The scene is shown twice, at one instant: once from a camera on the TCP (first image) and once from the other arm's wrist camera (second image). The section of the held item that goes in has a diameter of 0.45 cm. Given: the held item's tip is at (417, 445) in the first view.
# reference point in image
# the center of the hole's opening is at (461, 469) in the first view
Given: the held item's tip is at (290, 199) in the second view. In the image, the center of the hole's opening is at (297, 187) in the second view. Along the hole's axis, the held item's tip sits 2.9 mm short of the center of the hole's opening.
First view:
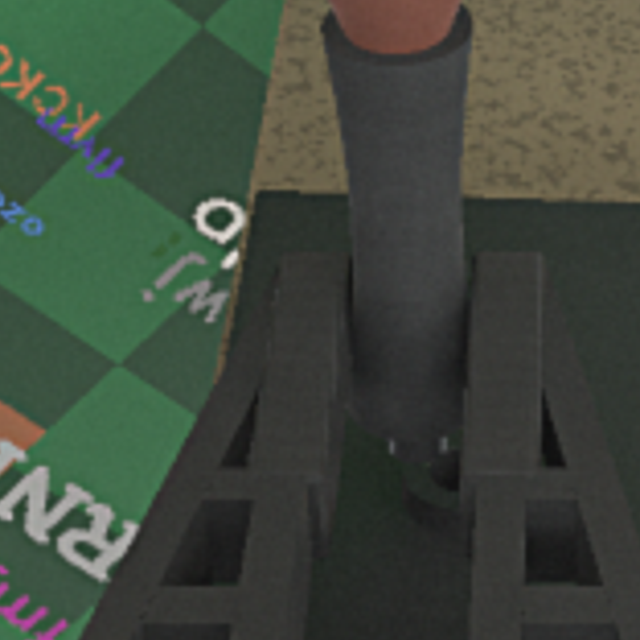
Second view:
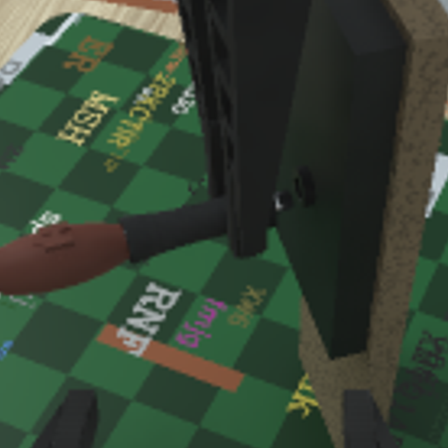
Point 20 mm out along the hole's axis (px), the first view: (464, 269)
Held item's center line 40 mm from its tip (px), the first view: (396, 8)
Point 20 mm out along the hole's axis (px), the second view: (213, 206)
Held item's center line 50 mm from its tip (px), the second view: (73, 254)
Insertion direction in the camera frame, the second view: [0.95, -0.24, 0.17]
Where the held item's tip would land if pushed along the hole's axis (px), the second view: (302, 196)
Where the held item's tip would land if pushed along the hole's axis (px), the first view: (417, 474)
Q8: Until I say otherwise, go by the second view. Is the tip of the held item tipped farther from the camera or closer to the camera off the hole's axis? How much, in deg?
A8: Farther, 2 degrees
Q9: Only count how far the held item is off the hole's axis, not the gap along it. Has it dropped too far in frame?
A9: Yes
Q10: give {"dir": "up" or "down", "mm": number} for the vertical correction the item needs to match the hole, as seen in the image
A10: {"dir": "up", "mm": 2}
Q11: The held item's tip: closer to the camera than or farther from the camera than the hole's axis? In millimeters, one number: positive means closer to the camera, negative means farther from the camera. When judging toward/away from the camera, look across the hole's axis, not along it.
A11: +3
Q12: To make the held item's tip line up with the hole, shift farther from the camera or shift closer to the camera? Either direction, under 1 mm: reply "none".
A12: Farther
